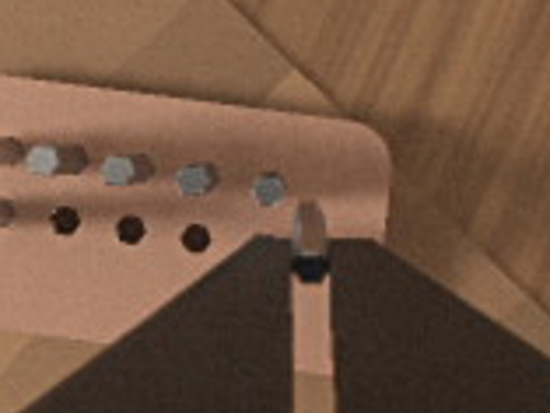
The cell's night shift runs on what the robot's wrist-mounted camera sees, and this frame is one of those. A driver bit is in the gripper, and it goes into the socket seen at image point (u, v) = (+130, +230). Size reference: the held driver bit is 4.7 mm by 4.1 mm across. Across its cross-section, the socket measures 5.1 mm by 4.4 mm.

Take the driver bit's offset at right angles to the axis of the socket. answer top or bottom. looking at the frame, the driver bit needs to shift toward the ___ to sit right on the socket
bottom
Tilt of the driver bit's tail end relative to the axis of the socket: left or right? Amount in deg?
0 degrees
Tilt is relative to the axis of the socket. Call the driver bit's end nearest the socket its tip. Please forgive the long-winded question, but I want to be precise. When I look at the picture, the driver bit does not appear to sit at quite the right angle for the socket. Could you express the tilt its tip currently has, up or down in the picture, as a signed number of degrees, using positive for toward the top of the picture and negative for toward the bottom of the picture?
+10°
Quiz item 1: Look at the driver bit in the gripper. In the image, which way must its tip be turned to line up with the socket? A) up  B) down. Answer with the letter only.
B
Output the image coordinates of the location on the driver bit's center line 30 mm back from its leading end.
(311, 268)
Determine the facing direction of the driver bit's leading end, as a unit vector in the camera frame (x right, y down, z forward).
[0.05, -0.08, 1.00]
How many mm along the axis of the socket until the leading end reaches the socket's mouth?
Can't tell exactly from nearly end-on: about 1 to 21 mm. A side view would help.
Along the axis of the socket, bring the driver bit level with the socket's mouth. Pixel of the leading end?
(307, 211)
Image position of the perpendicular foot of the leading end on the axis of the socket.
(121, 234)
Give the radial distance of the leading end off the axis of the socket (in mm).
27 mm
